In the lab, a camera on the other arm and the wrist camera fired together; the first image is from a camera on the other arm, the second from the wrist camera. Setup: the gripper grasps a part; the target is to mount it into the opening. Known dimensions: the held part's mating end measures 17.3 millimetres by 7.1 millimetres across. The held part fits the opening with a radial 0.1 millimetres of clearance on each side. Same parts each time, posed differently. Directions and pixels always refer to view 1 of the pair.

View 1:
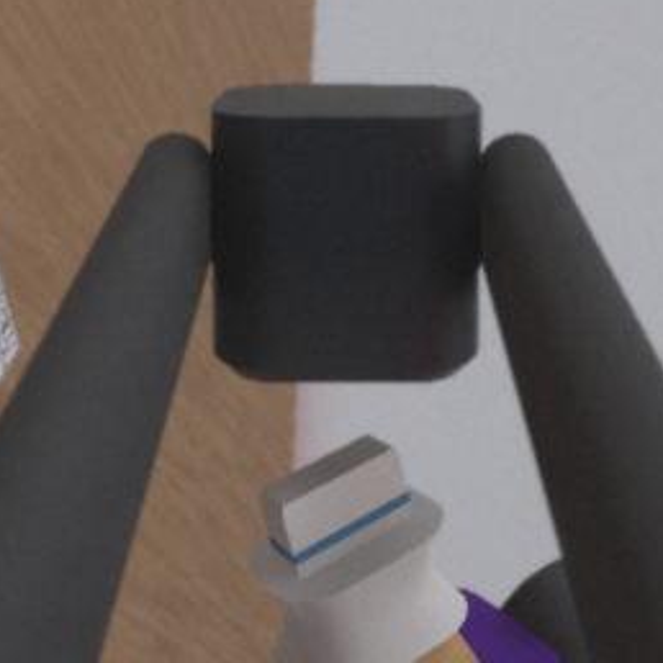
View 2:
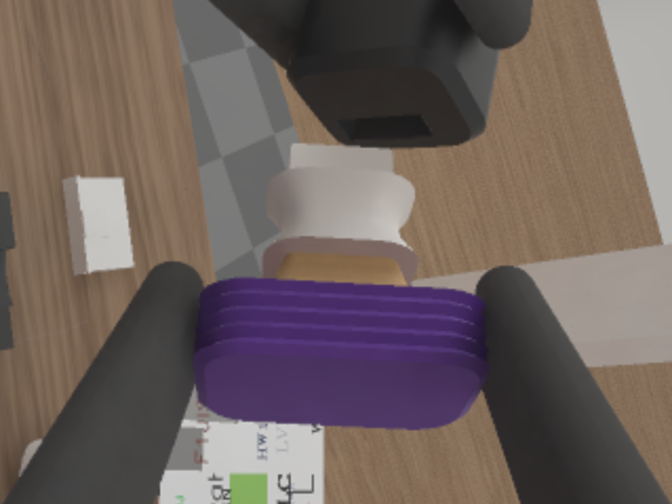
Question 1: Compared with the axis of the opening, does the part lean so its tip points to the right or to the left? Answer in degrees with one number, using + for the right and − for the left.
-14
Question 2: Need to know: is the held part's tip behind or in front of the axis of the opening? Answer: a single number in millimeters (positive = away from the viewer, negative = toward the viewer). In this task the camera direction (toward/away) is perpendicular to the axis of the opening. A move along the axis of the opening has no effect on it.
-12
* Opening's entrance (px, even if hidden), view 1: x=329, y=329

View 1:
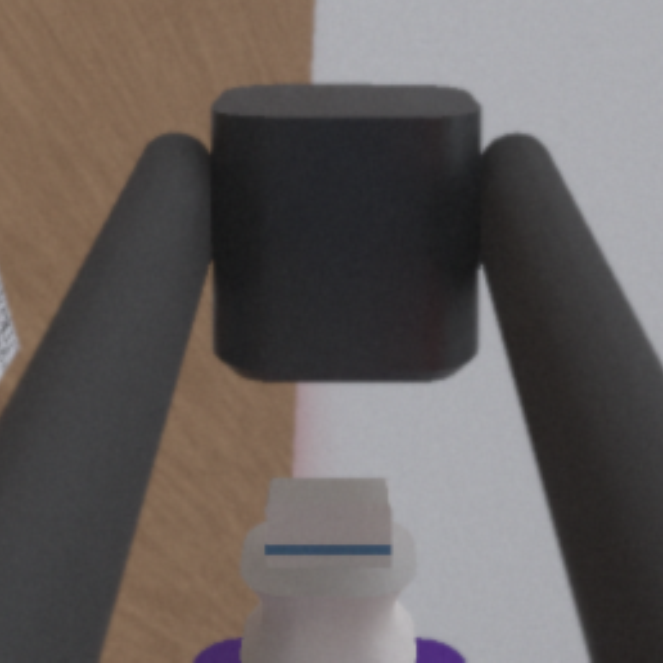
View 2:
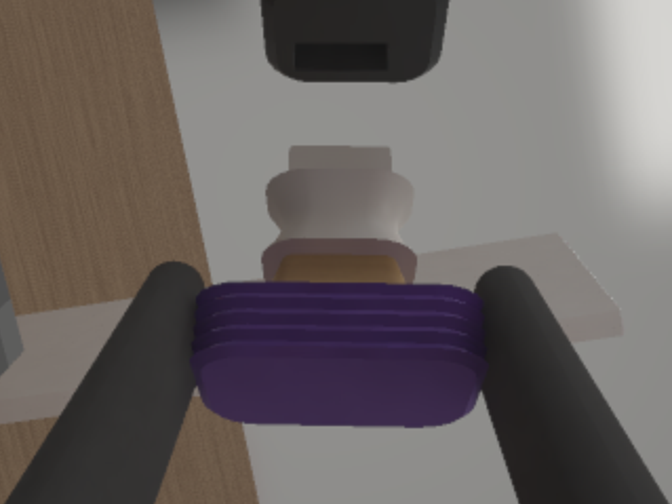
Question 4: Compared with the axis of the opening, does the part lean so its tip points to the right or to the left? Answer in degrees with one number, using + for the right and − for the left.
0
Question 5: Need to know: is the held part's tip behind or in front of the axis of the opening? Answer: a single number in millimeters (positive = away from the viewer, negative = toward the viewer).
0
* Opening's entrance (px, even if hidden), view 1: x=329, y=329

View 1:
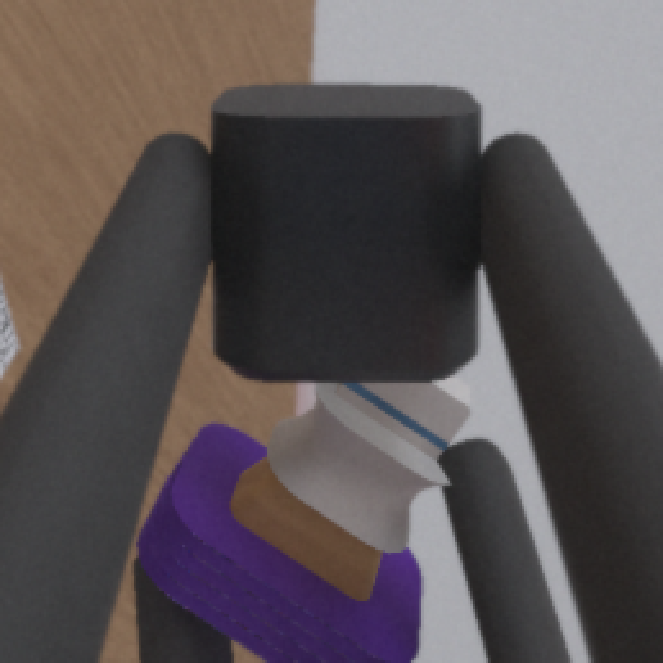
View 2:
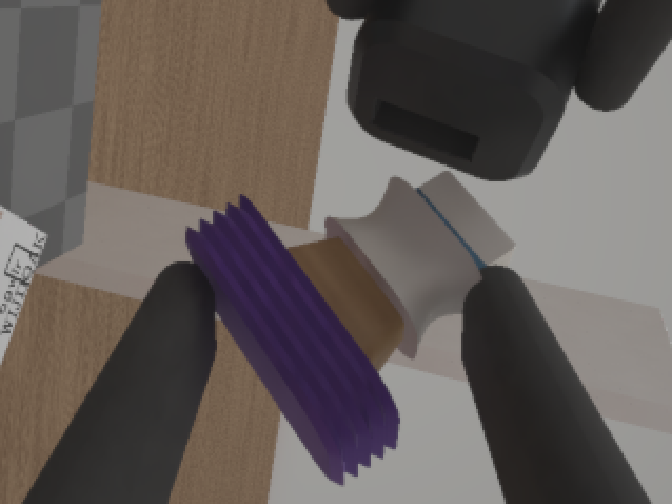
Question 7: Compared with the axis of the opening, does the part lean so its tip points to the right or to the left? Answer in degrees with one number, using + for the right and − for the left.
33
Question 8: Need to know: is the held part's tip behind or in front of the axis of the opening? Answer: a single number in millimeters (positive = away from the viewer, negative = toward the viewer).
7
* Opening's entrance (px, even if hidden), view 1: x=329, y=329

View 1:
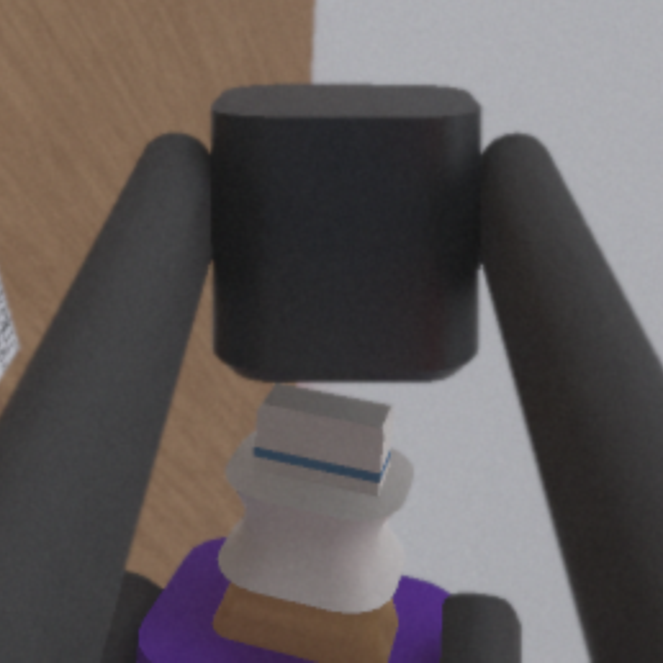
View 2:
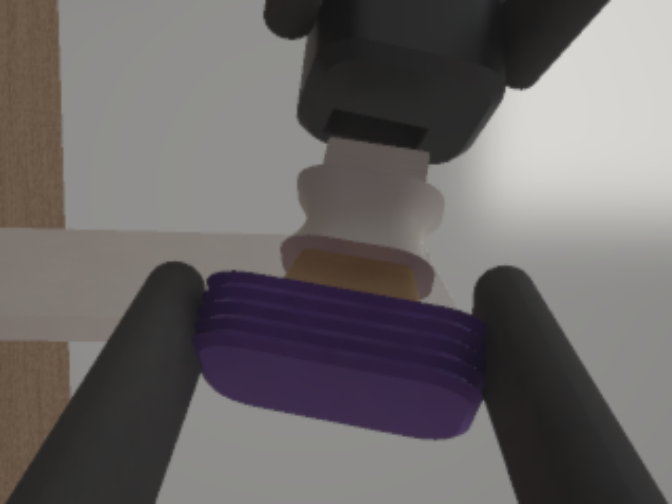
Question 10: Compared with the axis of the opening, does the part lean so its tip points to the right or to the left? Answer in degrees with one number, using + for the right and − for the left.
5
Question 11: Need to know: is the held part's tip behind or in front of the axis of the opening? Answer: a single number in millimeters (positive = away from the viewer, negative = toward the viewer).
-5
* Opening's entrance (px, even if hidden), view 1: x=329, y=329

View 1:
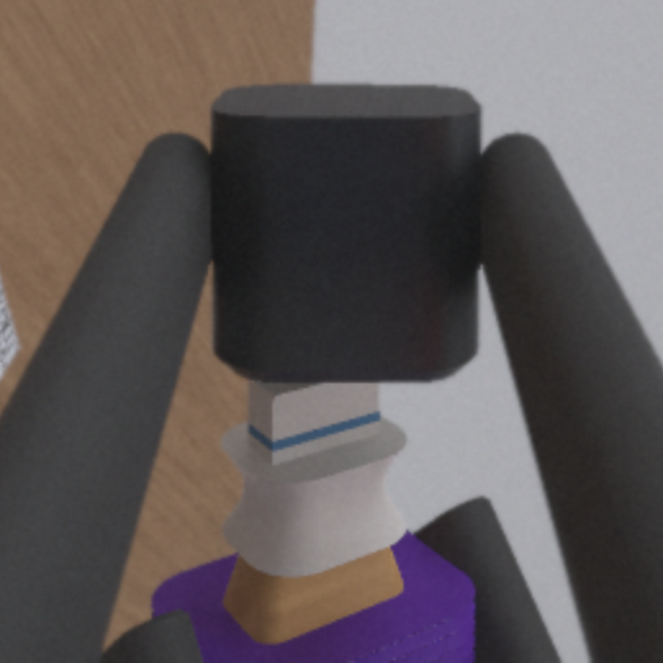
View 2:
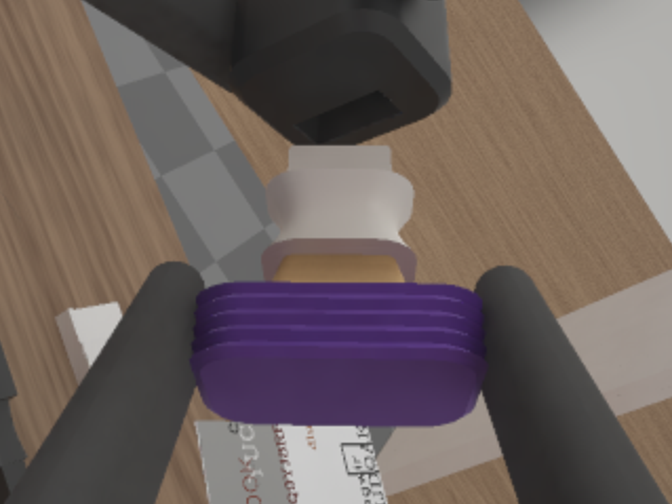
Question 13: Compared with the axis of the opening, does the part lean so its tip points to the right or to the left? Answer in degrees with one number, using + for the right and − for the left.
0
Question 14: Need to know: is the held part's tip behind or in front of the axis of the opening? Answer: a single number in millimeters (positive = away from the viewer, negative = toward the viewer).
1
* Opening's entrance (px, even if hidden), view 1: x=329, y=329

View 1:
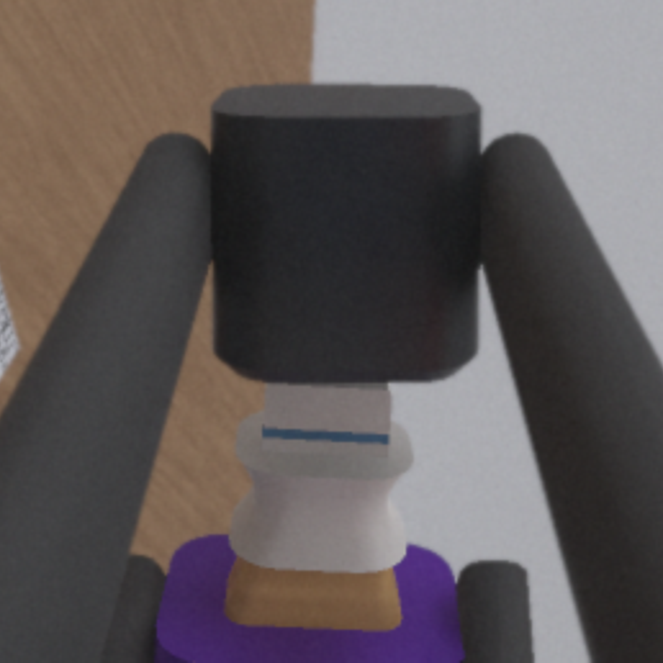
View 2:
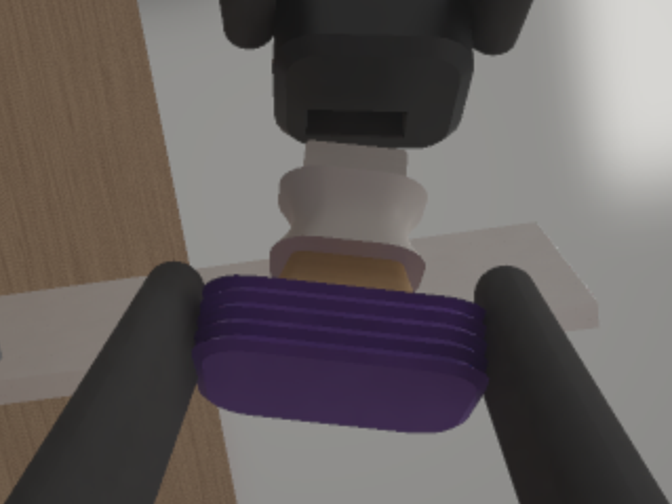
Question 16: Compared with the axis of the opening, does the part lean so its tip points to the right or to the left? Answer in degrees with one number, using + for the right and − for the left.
4
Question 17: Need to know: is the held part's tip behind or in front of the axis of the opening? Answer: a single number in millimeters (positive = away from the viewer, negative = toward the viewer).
0
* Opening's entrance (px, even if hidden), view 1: x=329, y=329
